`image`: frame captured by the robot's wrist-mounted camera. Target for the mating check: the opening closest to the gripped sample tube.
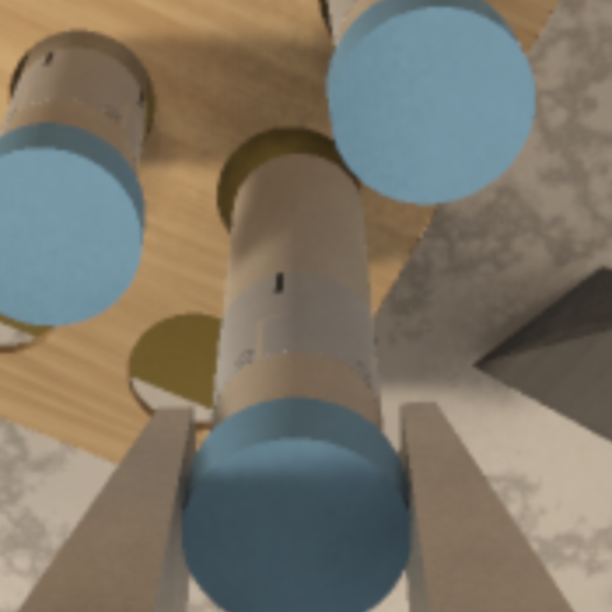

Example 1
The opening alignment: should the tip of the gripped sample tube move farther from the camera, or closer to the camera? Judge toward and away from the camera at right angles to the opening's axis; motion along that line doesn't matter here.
closer

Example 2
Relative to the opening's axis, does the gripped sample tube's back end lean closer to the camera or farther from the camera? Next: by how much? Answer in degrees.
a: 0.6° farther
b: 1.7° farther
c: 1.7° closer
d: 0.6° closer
c

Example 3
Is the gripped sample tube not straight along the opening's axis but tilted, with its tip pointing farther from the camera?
yes

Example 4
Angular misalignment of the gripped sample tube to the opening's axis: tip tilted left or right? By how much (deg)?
1.8° right

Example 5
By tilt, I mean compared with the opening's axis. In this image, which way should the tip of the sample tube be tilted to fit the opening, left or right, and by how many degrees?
Left, 1.8 degrees

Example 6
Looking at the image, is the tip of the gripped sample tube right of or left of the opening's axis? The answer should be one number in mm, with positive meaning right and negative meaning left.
+1.4
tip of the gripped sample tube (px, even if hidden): (298, 213)
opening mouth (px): (288, 195)
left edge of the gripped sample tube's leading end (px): (240, 218)
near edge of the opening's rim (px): (283, 127)
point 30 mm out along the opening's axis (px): (293, 268)
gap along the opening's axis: 4.3 mm
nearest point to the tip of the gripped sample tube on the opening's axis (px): (288, 205)
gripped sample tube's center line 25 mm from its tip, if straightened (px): (302, 276)
